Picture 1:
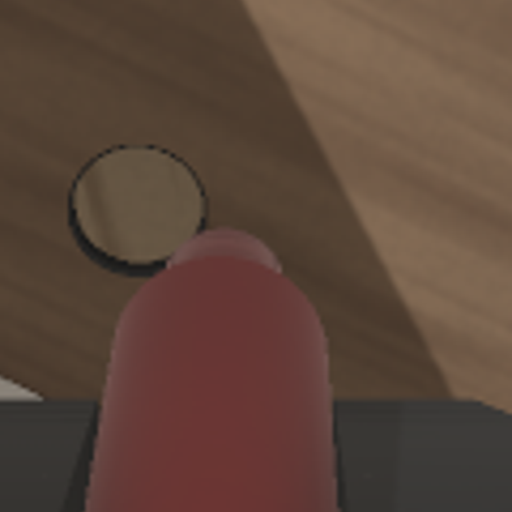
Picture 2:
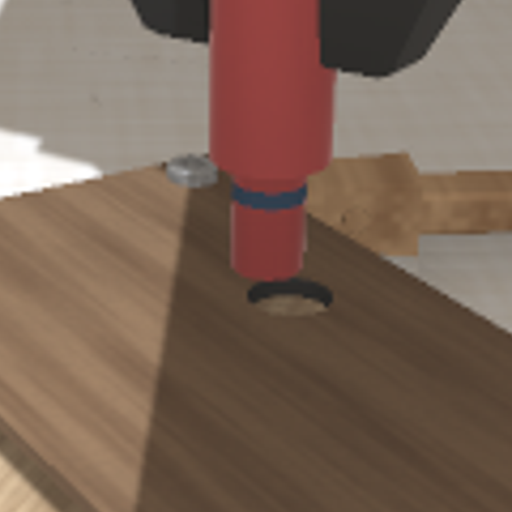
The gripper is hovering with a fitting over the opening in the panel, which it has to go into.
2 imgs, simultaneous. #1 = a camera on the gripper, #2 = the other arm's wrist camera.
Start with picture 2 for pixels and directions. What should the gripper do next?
Move the fitting 2 mm to the right and 6 mm toward the viewer. Then push it straight in.
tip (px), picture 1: [223, 284]
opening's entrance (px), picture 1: [137, 211]
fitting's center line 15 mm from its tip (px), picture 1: [218, 388]
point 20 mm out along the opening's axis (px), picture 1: [114, 344]
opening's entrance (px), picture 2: [290, 296]
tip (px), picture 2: [266, 265]
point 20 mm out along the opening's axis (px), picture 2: [299, 82]
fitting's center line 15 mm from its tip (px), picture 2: [271, 112]
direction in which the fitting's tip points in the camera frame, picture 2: [-0.03, 0.85, 0.53]
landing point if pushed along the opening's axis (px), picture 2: [266, 267]
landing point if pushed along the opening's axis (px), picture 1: [223, 283]
